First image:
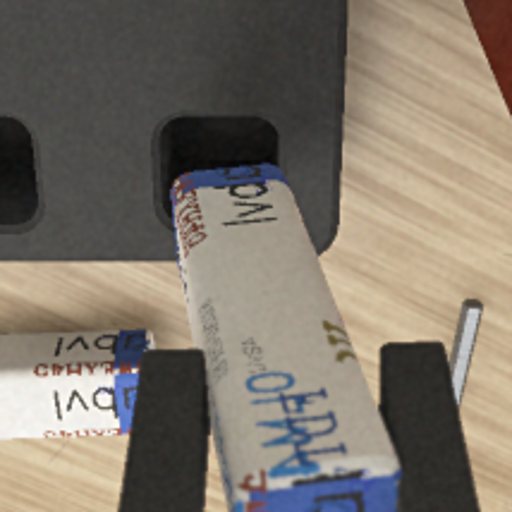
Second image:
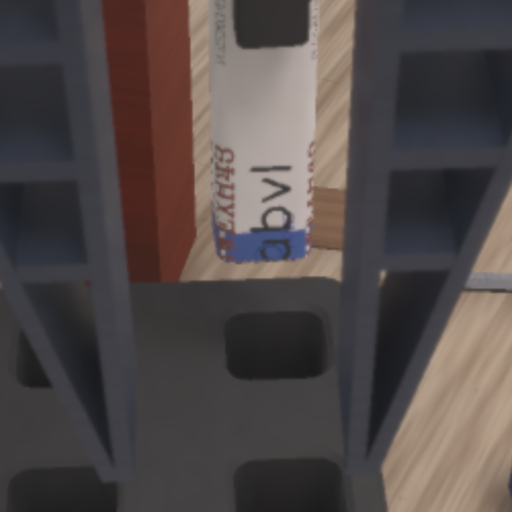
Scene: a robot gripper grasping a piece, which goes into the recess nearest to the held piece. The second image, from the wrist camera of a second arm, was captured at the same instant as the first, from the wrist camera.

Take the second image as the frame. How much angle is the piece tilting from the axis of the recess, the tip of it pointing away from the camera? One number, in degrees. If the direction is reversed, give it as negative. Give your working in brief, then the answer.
Tip at (260, 241)
20 mm back along its center line: (261, 125)
If it were straight, that would be at (261, 136)
The difference has a component of 11.6 px away from the camera
At about 3.73 px/mm, that's 11.6 / 3.73 = 3.1 mm
Its rear end leans asin(3.1 / 20) = 9° that way, so its tip points toward the camera
Final answer: -9
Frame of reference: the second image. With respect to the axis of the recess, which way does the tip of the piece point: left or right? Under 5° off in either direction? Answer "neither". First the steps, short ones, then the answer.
Tip at (260, 241)
20 mm back along its center line: (261, 125)
If it were straight, that would be at (261, 136)
The difference has a component of 0.7 px left
At about 6.4 px/mm, that's 0.7 / 6.4 = 0.1 mm
Its rear end leans asin(0.1 / 20) = 0° that way
Final answer: neither
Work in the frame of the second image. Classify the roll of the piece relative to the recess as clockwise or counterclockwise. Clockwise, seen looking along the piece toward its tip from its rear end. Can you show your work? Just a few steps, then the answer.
Across its tip, its midline runs from (219, 243) to (302, 239)
Matched to the recess, that would run from (219, 242) to (302, 240)
So it's rolled about 2° counterclockwise
Final answer: counterclockwise
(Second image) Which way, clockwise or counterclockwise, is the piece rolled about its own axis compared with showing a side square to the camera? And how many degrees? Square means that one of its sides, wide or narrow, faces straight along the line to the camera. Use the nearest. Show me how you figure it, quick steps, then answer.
Across its tip, its midline runs from (219, 243) to (302, 239)
Square to the camera, that would run from (219, 241) to (302, 241)
So it's rolled about 6° counterclockwise
Final answer: counterclockwise, 6°
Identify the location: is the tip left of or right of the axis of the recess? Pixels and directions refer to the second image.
left
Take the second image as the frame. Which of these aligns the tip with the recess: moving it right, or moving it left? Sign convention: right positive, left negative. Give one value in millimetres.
2.8
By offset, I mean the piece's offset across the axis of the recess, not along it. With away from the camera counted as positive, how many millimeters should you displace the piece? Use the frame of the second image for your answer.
-2.0 mm
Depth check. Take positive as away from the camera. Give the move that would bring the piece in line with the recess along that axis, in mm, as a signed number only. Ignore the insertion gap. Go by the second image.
-2.0
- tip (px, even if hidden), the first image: (230, 218)
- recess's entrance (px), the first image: (219, 175)
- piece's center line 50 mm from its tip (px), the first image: (293, 436)
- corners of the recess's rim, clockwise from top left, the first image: (157, 119), (279, 119), (278, 228), (162, 228)
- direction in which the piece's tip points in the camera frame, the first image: [-0.13, -0.55, 0.82]
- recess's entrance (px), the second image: (275, 340)
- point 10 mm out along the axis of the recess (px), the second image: (276, 295)
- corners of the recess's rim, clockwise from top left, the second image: (223, 308), (322, 305), (330, 372), (227, 376)
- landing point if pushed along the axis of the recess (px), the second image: (259, 332)
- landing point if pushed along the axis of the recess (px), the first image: (233, 158)
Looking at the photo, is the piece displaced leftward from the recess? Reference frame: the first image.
No
